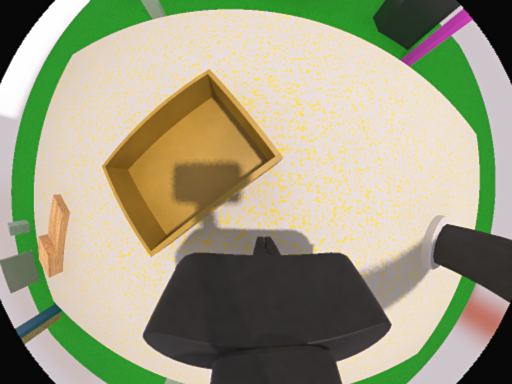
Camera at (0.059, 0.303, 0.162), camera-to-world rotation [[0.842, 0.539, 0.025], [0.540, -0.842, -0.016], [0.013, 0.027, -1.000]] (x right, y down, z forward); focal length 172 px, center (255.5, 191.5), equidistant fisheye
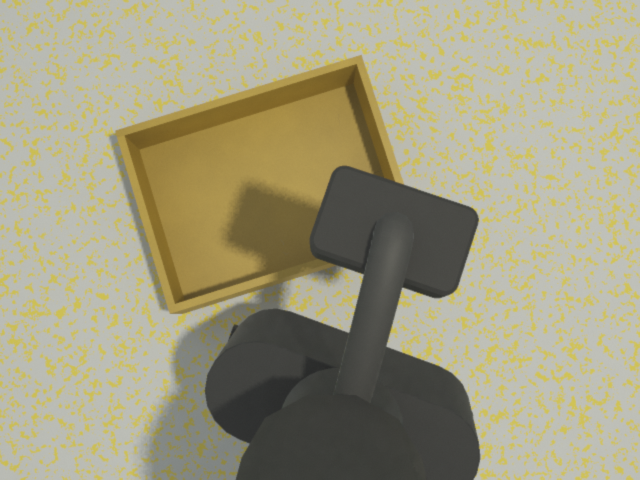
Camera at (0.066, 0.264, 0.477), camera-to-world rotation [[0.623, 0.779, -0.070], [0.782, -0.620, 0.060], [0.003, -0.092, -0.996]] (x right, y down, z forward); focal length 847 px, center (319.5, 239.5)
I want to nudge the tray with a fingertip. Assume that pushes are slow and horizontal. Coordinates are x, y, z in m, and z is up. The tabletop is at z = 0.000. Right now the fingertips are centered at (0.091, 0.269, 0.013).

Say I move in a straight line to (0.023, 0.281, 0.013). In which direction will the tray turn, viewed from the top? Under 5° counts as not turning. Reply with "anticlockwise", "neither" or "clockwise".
neither

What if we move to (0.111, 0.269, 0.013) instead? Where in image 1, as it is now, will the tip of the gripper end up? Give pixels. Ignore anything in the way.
(281, 249)
